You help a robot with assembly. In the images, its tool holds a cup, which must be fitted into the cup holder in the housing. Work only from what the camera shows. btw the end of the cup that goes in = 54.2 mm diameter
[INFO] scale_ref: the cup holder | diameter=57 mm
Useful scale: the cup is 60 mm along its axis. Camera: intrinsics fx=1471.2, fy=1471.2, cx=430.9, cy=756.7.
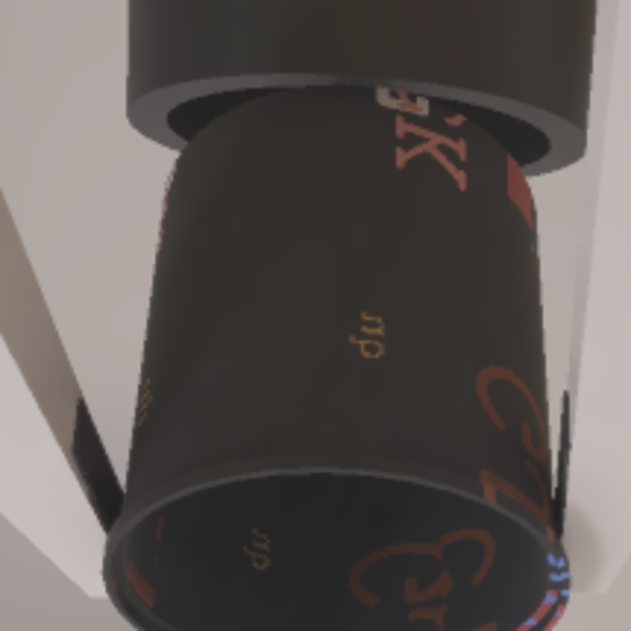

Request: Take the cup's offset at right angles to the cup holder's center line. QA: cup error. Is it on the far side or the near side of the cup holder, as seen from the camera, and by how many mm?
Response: Near side, 7.3 mm

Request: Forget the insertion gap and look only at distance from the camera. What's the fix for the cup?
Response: Move it away from the camera.

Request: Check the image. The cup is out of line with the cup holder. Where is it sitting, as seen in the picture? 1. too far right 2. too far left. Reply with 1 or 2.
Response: 2

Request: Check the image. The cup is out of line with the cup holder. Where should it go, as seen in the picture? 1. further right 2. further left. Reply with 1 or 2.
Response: 1

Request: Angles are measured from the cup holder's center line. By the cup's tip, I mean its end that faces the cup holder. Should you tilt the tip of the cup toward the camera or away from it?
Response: toward
